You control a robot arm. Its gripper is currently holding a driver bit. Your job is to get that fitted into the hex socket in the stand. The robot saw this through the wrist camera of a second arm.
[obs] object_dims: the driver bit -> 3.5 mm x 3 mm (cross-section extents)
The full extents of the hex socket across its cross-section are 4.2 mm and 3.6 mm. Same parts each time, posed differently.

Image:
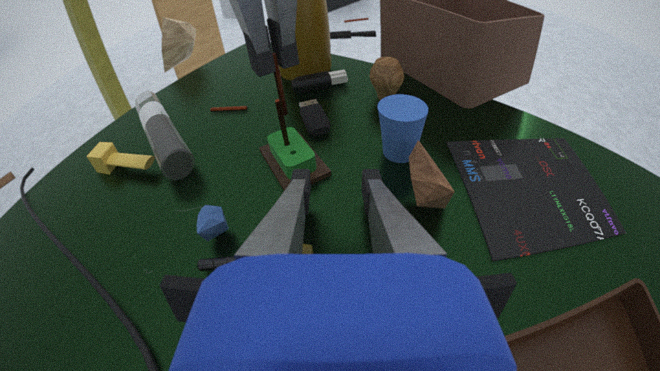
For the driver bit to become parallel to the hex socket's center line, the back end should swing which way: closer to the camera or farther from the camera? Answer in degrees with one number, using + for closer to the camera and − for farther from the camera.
0
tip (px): [285, 114]
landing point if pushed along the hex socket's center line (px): [293, 152]
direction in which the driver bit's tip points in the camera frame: [0.09, 0.69, 0.72]
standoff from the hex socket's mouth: 27.6 mm

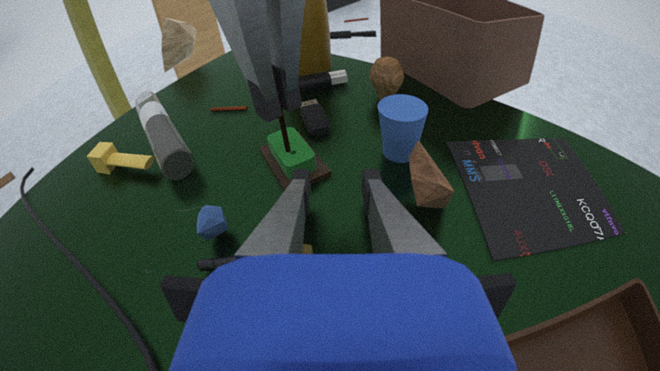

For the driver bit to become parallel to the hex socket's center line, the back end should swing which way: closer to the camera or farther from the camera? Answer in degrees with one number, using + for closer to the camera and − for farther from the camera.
-2
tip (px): [288, 151]
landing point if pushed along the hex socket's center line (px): [289, 158]
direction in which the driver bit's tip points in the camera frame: [0.07, 0.67, 0.74]
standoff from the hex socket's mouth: 5.4 mm

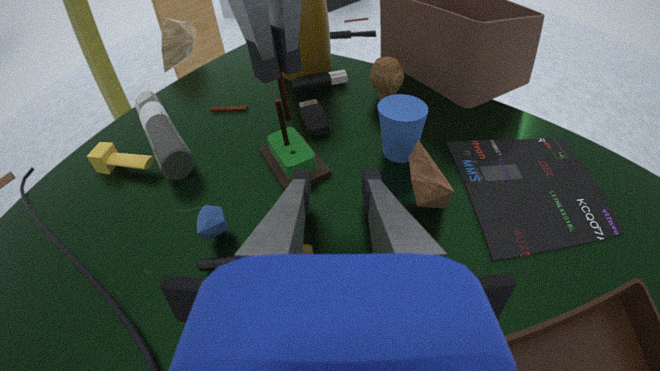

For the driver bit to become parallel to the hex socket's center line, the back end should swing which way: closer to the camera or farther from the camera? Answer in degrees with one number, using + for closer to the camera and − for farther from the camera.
0
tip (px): [288, 119]
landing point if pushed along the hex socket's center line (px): [295, 152]
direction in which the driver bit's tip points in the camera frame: [0.09, 0.69, 0.72]
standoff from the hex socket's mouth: 23.9 mm

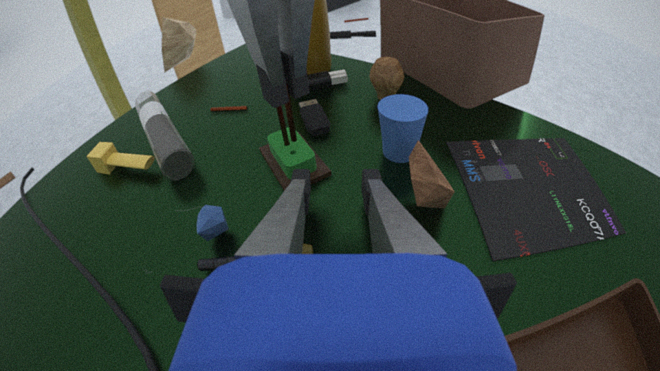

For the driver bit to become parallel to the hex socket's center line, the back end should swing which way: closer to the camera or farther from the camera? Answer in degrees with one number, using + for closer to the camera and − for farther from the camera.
2
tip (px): [294, 140]
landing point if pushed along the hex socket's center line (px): [296, 153]
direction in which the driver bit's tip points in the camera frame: [0.07, 0.72, 0.69]
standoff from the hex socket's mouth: 10.2 mm

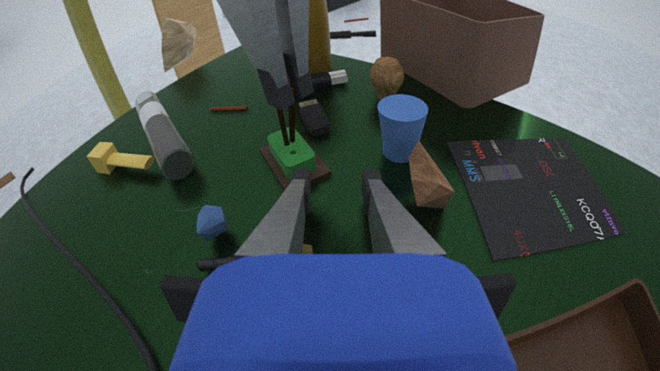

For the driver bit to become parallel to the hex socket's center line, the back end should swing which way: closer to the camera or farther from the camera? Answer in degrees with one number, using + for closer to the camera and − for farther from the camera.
-4
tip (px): [292, 141]
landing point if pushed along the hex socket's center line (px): [295, 155]
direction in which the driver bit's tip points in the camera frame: [-0.06, 0.66, 0.75]
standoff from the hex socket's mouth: 10.7 mm

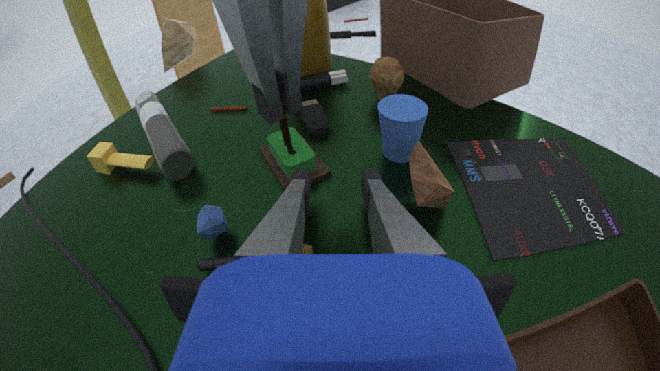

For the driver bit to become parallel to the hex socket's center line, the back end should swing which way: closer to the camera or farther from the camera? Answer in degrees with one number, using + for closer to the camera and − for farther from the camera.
0
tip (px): [291, 152]
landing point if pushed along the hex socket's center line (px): [291, 153]
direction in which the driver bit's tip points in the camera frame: [0.09, 0.69, 0.72]
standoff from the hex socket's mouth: 0.3 mm

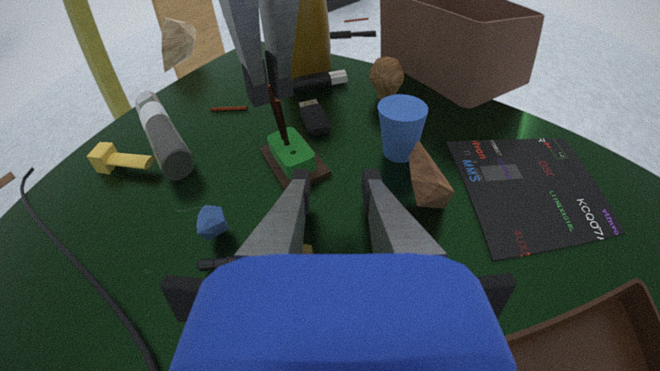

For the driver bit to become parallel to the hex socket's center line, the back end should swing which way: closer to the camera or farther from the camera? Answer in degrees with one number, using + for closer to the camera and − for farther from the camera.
-1
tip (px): [284, 138]
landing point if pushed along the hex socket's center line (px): [287, 152]
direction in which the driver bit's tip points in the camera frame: [0.15, 0.67, 0.73]
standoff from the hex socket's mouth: 10.8 mm

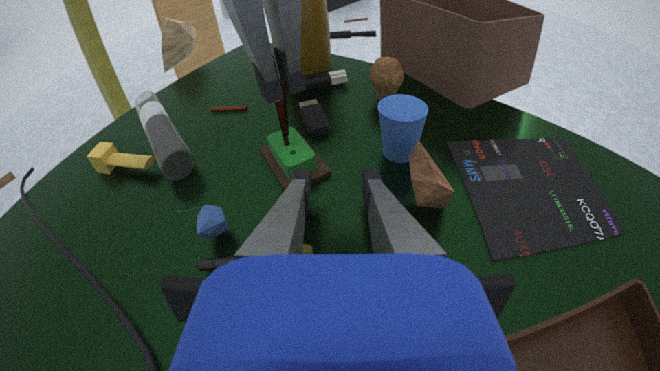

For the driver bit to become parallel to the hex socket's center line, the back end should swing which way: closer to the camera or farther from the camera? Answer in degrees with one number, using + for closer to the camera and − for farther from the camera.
-3
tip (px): [286, 134]
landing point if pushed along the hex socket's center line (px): [289, 148]
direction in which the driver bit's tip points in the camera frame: [-0.03, 0.67, 0.74]
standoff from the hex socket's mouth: 10.3 mm
